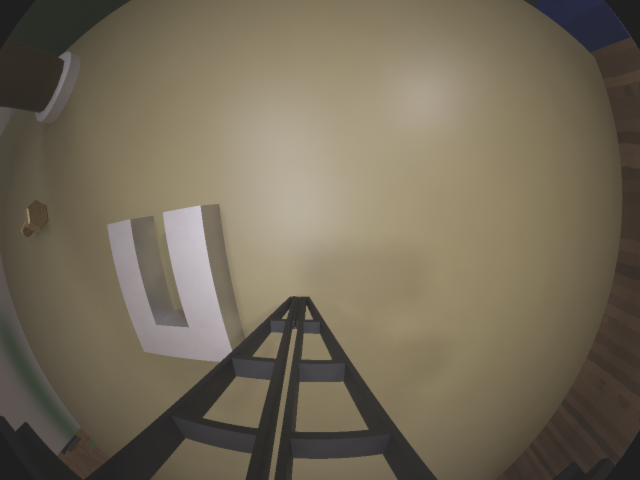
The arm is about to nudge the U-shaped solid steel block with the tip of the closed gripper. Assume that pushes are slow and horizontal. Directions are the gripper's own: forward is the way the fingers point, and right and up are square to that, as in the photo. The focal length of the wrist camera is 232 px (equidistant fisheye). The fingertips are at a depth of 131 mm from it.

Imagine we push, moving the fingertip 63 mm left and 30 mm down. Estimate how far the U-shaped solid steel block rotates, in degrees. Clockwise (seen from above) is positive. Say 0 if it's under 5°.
19

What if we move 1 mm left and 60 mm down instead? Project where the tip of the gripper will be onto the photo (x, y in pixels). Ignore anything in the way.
(300, 375)

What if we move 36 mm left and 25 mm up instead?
(236, 256)
